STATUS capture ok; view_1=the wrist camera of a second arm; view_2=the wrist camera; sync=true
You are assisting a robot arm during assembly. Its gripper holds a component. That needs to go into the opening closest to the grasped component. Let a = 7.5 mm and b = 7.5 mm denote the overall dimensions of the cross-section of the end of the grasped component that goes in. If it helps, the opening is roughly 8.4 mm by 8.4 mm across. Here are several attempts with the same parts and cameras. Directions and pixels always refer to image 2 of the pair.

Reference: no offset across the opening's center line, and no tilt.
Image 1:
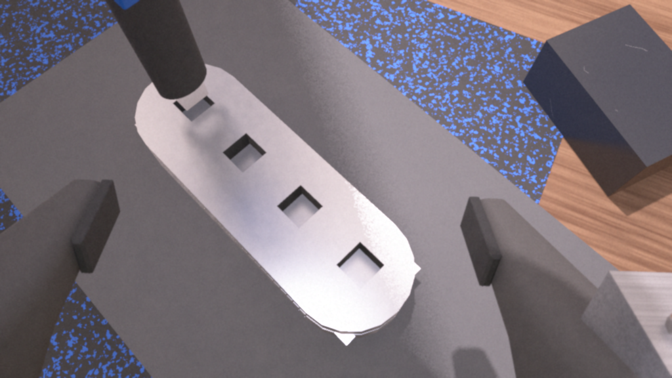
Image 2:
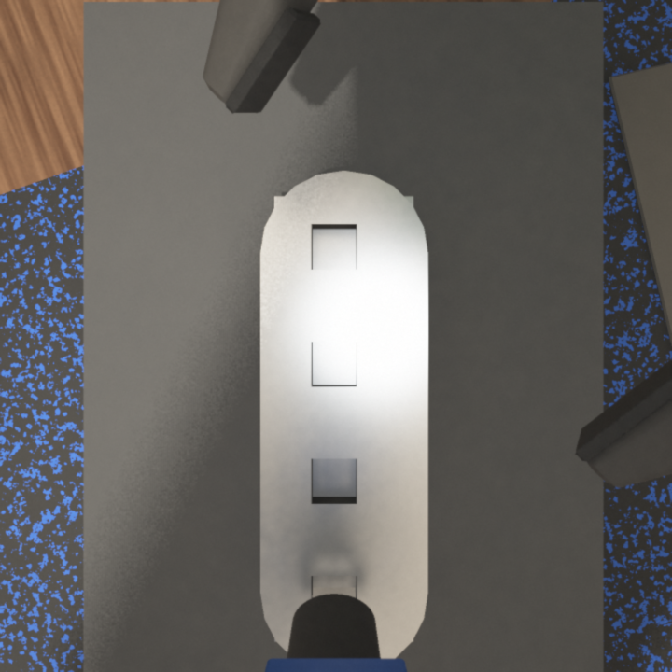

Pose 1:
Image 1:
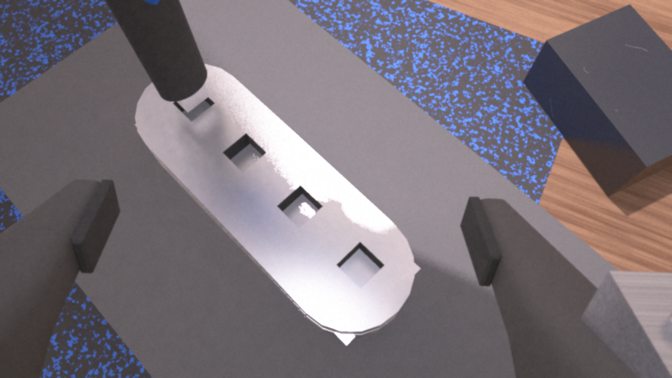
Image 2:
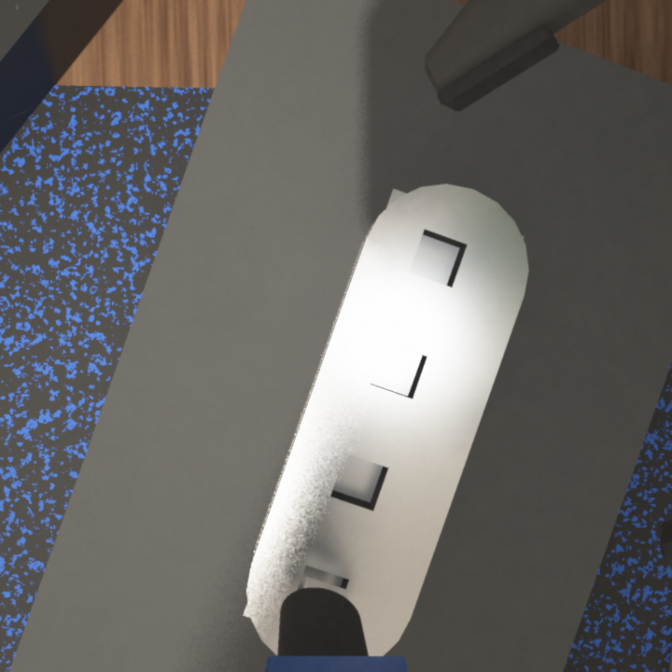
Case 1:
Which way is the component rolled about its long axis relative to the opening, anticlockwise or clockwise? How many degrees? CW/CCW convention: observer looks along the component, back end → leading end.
0°

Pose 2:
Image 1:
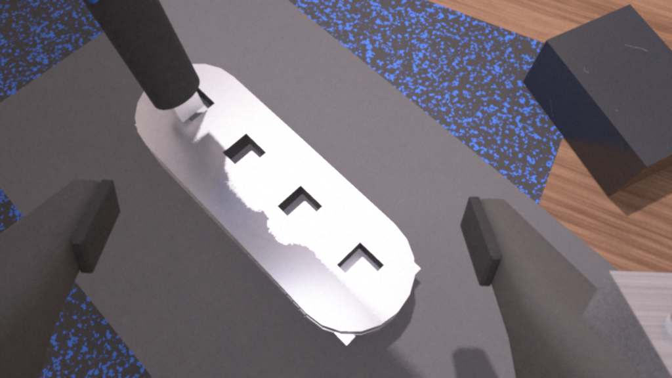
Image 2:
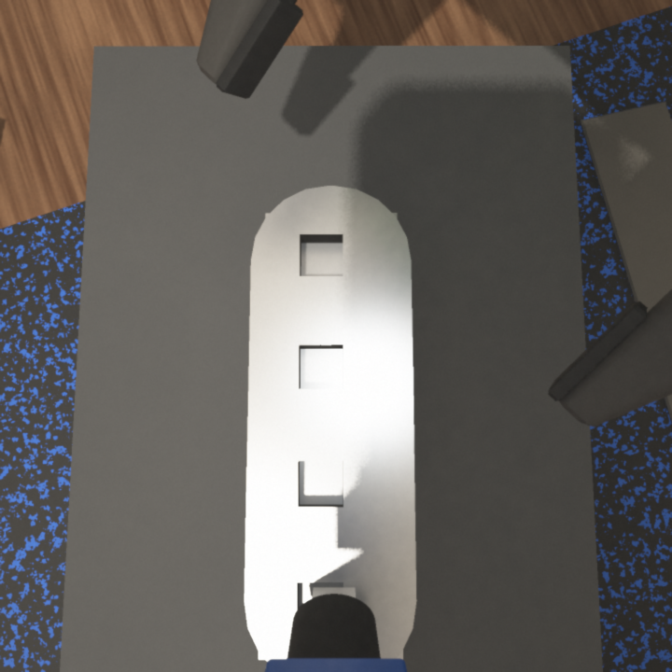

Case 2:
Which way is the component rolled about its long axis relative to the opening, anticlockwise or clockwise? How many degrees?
0°

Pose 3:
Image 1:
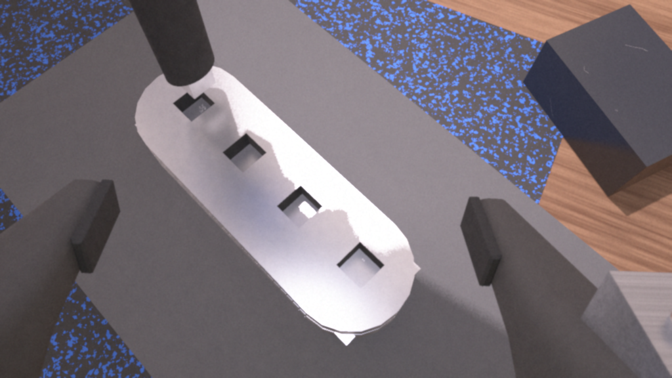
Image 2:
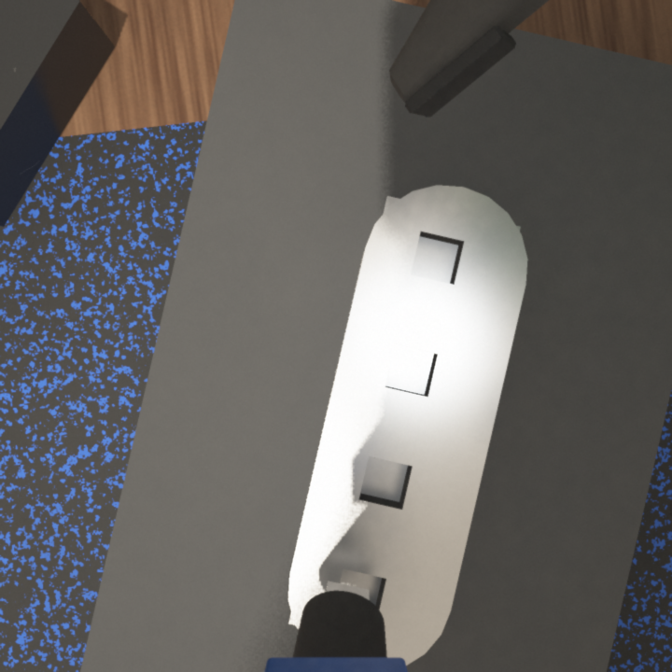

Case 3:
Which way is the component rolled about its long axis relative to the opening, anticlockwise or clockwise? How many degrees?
anticlockwise, 2°

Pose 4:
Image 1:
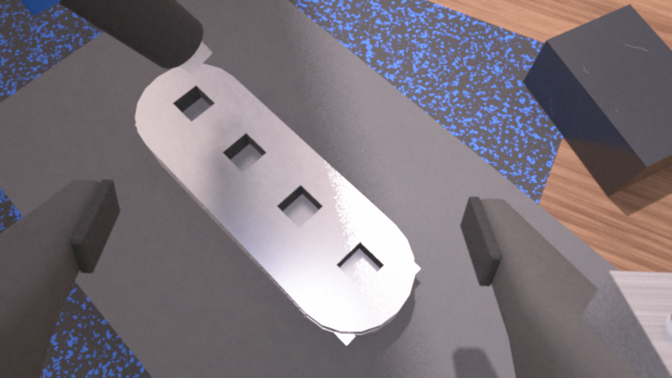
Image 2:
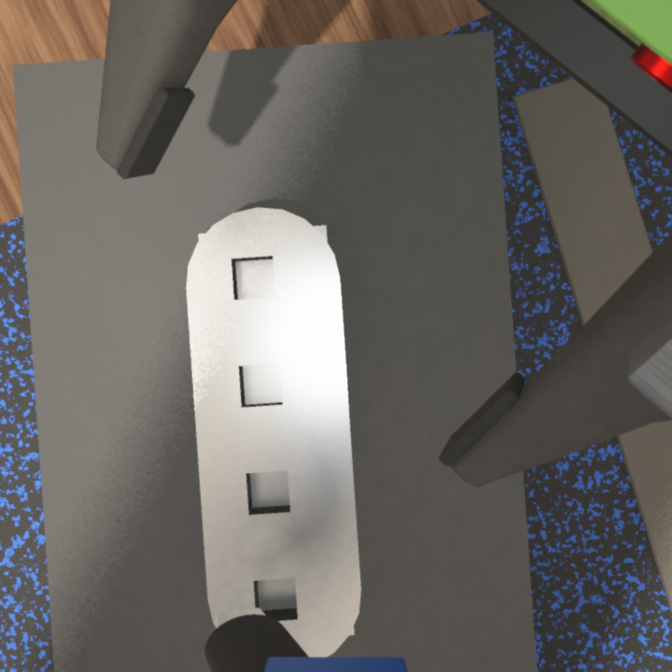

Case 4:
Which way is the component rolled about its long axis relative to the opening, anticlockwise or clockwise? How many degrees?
clockwise, 4°

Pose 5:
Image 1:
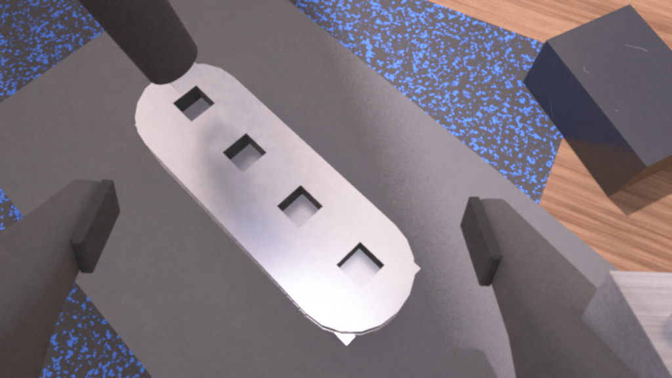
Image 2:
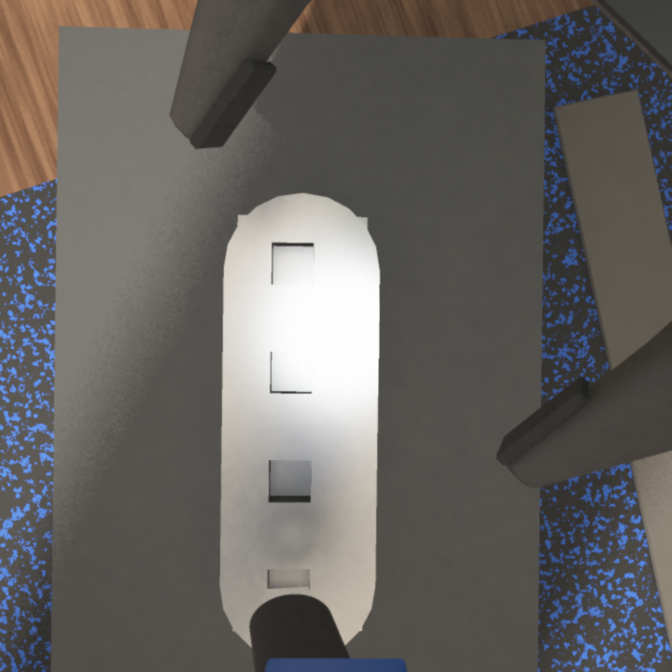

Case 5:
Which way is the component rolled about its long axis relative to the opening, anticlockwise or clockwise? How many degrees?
anticlockwise, 1°
